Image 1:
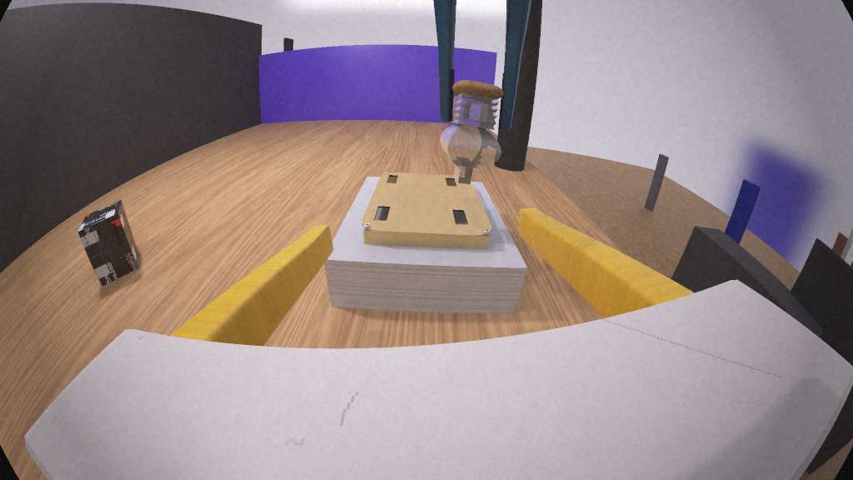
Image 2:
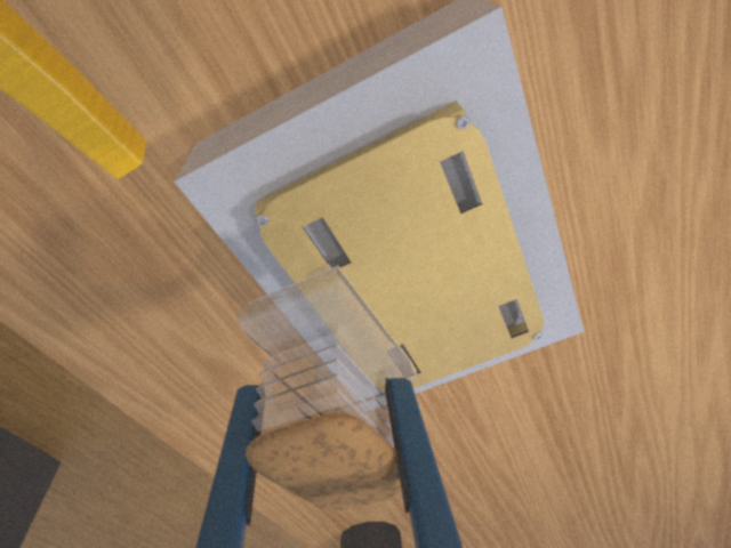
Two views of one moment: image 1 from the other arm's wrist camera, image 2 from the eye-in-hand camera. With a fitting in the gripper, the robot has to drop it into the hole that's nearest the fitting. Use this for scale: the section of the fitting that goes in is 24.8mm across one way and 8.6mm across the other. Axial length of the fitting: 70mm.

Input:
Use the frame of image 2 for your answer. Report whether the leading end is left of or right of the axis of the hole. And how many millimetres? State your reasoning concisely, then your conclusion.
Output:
Leading end at (334, 288), hole at (327, 245)
Gap along the axis ≈ 29.7 mm
Pushed straight in, it lands at (332, 243)
Its miss has a component of 4.7 px right
Scale that way ≈ 2.39 px/mm
Offset = 4.7 / 2.39 = 2.0 mm
Final answer: right, 2.0 mm

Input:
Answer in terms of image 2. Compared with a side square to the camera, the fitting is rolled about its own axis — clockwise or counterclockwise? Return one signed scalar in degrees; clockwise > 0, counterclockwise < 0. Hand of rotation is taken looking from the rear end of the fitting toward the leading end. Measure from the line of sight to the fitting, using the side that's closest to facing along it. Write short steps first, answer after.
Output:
Across its leading end, its midline runs from (324, 291) to (344, 284)
Square to the camera, that would run from (323, 288) to (345, 287)
So it's rolled about 28° counterclockwise
Final answer: -28

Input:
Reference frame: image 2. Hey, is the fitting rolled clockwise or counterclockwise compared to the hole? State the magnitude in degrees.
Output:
counterclockwise, 1°

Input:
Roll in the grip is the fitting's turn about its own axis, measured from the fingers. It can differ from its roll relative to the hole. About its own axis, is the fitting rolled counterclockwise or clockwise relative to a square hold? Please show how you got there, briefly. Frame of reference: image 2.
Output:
Across its leading end, its midline runs from (324, 291) to (344, 284)
Square in the fingers, that would run from (323, 288) to (345, 287)
So it's rolled about 29° counterclockwise
Final answer: counterclockwise

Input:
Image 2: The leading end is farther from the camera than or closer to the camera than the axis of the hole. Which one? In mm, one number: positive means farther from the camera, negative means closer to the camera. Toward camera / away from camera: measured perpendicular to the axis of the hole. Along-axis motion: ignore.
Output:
-0.8

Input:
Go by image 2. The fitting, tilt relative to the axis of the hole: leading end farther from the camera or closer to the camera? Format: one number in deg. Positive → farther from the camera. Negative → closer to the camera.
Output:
-7

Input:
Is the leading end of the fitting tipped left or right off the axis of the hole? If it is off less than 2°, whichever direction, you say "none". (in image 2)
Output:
none
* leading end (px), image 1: (461, 180)
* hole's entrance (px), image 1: (460, 216)
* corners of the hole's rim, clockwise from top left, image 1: (452, 209), (464, 210), (468, 224), (455, 224)
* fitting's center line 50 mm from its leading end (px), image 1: (472, 112)
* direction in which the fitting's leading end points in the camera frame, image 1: [-0.13, 0.92, 0.38]
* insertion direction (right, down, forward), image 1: [-0.06, 0.88, 0.48]
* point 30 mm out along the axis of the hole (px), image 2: (329, 290)
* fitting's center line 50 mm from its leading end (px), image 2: (336, 413)
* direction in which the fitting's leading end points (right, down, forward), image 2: [-0.06, -0.70, 0.71]
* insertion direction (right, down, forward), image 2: [-0.08, -0.60, 0.80]
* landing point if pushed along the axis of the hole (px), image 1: (457, 216)

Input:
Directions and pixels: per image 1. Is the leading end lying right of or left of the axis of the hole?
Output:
left

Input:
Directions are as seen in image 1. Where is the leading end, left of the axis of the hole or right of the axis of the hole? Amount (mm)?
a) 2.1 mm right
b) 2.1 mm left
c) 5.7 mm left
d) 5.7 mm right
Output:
b

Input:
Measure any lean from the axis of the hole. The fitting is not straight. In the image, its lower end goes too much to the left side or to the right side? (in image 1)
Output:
left

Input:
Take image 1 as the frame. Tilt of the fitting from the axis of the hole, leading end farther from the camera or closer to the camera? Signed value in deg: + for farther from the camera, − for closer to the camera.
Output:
-7
